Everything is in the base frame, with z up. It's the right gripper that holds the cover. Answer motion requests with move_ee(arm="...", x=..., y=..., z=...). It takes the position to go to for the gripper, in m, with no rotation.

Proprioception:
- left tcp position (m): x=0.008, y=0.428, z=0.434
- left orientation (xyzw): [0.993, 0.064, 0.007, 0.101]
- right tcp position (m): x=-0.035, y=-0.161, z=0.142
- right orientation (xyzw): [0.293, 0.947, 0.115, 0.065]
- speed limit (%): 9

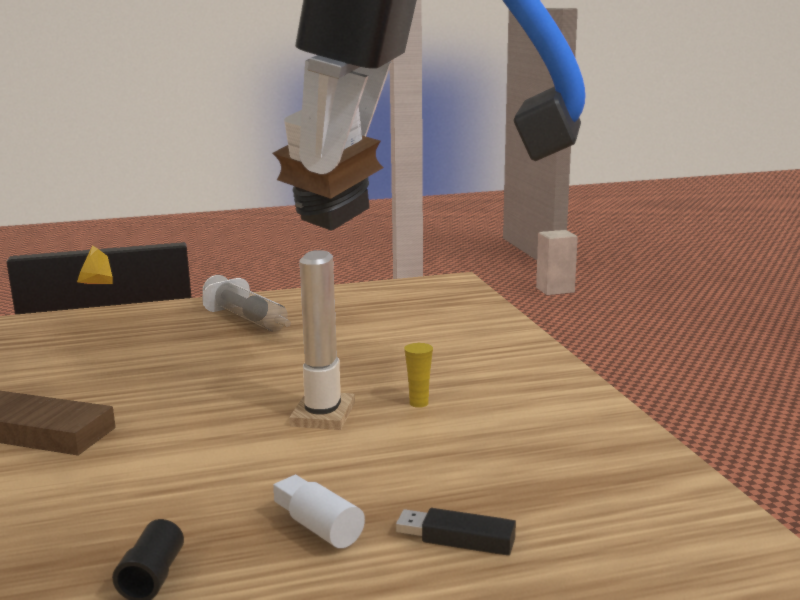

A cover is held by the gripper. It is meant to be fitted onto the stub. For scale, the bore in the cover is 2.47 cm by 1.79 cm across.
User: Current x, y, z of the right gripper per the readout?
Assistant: x=-0.035, y=-0.161, z=0.142
